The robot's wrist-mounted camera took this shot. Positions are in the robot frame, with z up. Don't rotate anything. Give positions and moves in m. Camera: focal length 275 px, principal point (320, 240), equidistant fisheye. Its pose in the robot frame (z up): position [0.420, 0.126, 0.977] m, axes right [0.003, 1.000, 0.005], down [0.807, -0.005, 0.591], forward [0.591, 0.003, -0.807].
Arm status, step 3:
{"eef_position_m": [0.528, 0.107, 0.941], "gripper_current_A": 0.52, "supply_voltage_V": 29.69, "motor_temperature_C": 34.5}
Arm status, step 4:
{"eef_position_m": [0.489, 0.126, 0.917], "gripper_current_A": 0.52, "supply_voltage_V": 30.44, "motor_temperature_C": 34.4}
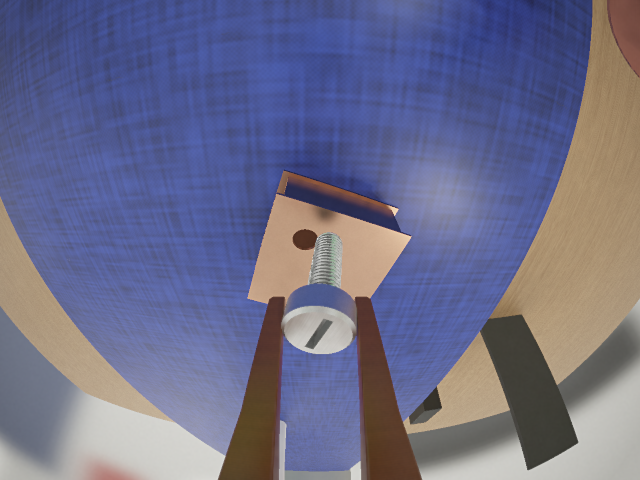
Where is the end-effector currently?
[0.489, 0.126, 0.917]
